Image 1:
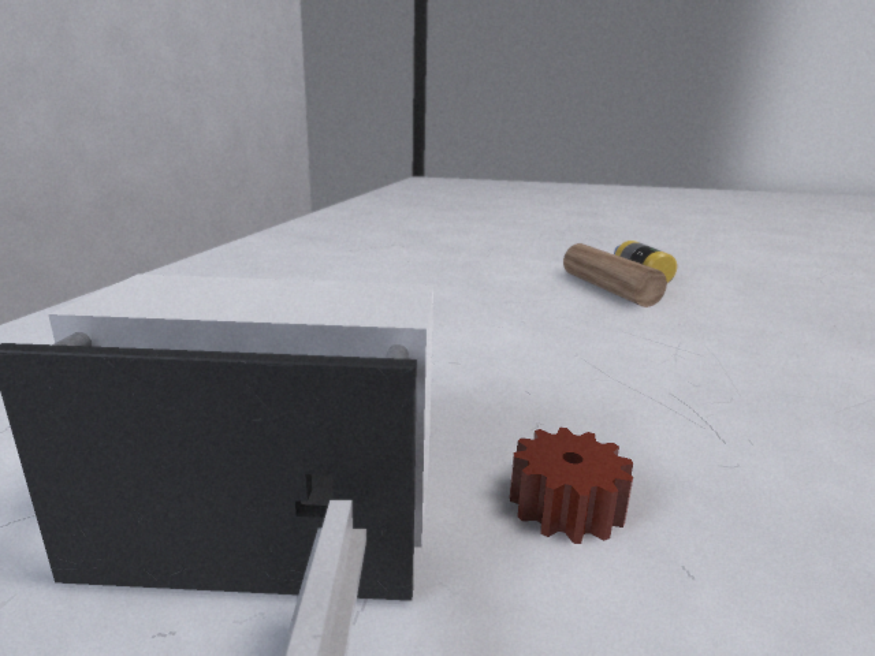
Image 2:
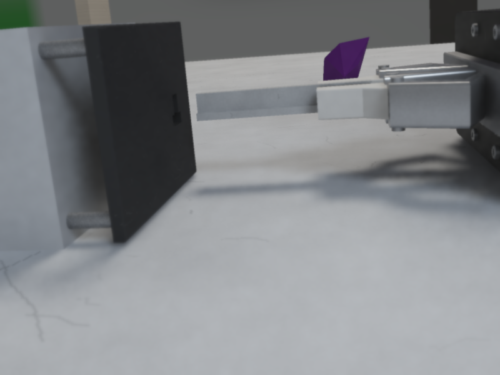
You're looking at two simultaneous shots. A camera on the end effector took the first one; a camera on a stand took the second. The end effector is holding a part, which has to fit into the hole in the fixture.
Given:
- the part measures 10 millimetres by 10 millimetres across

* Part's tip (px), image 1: (341, 520)
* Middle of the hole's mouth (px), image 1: (320, 496)
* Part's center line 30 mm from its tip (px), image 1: (310, 651)
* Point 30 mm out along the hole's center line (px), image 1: (277, 610)
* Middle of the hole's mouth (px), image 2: (176, 109)
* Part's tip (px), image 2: (198, 106)
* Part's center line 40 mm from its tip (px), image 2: (301, 98)
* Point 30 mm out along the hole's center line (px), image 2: (254, 104)
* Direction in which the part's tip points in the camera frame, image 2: [-0.99, 0.05, 0.13]
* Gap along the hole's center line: 7.1 mm
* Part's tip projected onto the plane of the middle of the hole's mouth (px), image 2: (180, 107)
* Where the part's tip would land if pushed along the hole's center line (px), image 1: (348, 498)
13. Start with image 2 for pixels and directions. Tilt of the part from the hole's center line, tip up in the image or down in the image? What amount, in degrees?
0°
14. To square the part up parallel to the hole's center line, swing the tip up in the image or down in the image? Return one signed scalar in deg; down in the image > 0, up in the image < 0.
0
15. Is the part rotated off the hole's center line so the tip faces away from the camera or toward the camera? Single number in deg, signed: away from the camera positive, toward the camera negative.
-2
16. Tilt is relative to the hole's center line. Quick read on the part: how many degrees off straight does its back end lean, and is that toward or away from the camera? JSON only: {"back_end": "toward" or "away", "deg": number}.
{"back_end": "away", "deg": 2}
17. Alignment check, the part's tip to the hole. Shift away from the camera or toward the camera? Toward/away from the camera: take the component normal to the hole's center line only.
Toward
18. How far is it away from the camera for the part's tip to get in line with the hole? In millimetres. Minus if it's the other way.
-6.2
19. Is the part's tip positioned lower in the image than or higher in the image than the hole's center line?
Higher
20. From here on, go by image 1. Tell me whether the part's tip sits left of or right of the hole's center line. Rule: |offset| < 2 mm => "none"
Right
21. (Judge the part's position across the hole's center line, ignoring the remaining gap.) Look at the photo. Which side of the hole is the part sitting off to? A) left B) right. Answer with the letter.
B
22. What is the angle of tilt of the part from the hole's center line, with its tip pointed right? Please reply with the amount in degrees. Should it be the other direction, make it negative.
-2
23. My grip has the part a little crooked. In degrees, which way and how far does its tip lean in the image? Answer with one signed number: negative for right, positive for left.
2°
